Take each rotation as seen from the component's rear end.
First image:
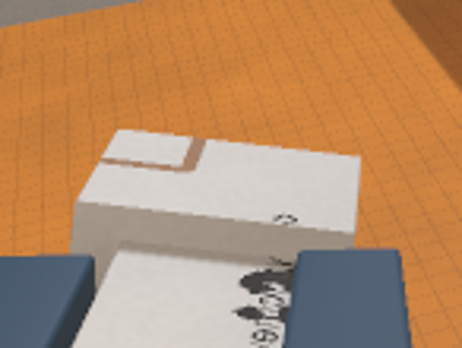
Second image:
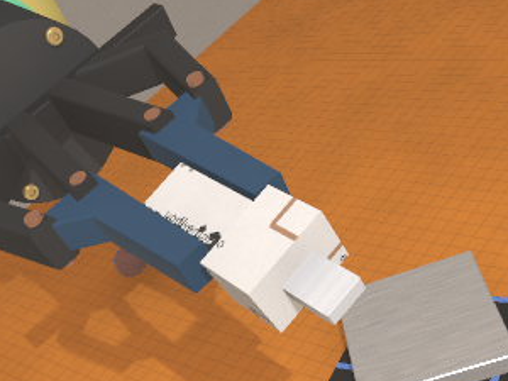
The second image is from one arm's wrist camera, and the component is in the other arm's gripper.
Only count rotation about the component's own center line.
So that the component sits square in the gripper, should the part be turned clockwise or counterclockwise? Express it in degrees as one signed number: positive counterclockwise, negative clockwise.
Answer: 8
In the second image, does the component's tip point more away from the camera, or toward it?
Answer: Toward
